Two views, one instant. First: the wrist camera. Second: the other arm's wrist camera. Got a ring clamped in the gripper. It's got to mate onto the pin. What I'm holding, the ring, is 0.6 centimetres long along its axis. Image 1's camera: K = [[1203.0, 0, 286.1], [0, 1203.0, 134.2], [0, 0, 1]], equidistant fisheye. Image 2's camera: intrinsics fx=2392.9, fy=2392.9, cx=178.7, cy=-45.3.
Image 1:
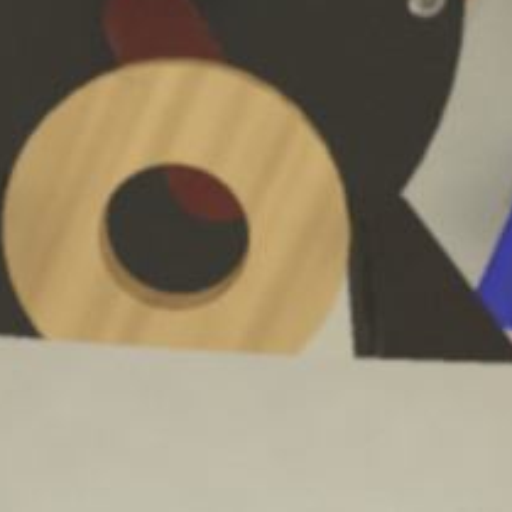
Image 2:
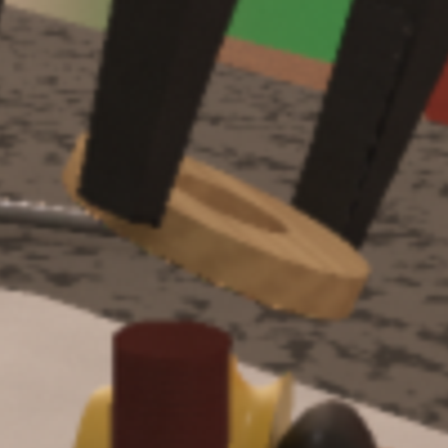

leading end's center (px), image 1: [178, 224]
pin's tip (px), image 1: [226, 170]
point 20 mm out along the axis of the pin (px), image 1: [273, 259]
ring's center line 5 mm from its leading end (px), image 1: [174, 236]
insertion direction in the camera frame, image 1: [-0.29, -0.45, 0.85]
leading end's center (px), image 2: [204, 245]
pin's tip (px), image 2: [171, 338]
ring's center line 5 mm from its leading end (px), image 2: [222, 207]
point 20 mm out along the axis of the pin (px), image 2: [175, 170]
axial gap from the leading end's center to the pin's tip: 9.2 mm
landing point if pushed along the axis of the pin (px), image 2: [203, 319]
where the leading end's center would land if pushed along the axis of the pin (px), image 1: [162, 185]
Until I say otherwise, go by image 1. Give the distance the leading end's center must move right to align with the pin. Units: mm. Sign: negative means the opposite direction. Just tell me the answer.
7.7
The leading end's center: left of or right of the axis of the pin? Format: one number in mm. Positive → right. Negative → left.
-7.7
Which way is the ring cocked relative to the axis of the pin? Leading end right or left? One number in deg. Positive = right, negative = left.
9
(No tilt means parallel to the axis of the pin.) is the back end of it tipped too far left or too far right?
left
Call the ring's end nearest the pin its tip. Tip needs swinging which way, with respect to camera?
Toward the camera.
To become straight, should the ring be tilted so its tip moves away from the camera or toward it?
It should be tilted so its tip moves toward the camera.
